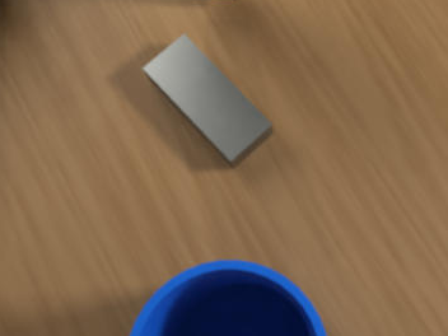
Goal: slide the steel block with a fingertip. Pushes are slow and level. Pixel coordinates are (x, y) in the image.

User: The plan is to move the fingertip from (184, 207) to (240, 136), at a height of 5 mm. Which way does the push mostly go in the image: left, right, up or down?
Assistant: up

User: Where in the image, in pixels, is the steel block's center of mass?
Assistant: (208, 101)

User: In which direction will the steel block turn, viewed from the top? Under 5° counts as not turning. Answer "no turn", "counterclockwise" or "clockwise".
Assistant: counterclockwise
